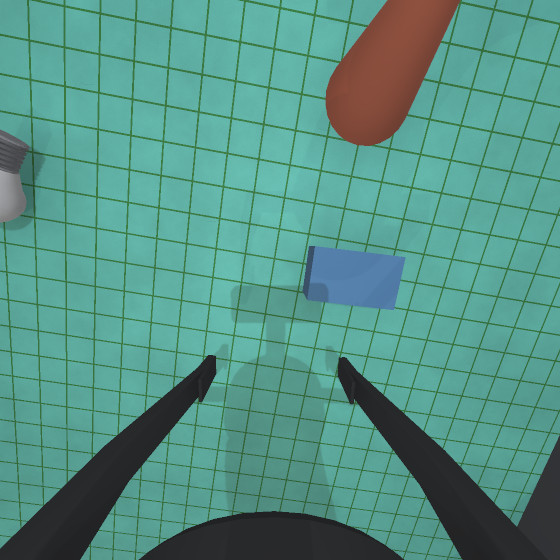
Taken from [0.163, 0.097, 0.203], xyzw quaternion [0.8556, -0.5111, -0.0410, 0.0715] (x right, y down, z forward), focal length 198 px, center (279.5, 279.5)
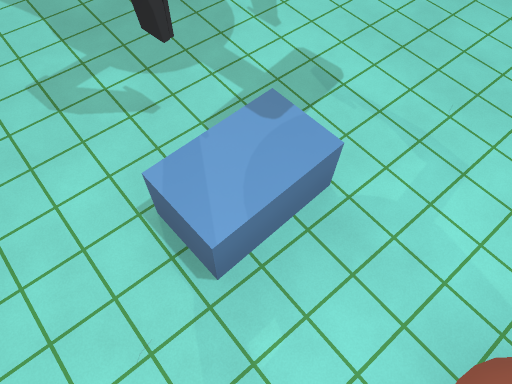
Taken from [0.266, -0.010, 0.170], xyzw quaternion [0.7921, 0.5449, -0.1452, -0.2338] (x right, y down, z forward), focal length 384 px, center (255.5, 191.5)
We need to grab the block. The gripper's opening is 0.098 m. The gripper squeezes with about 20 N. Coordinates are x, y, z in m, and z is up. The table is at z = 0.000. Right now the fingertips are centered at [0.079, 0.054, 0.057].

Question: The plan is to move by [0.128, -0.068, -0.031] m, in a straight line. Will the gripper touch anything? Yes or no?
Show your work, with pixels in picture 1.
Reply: Path of the gripper's tip: [277, 365] to [411, 262]
Height above the table: 0.057 m to 0.026 m
After 0.105 m, a finger hits the block at [316, 297].
Answer: Yes

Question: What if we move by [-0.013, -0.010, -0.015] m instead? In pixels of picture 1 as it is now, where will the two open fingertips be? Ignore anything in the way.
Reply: [225, 371] and [335, 373]

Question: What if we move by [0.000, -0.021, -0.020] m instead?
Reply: [244, 361] and [351, 363]

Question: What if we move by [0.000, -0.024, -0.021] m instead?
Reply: [247, 362] and [353, 363]

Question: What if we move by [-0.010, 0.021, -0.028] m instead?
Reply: [200, 346] and [304, 347]
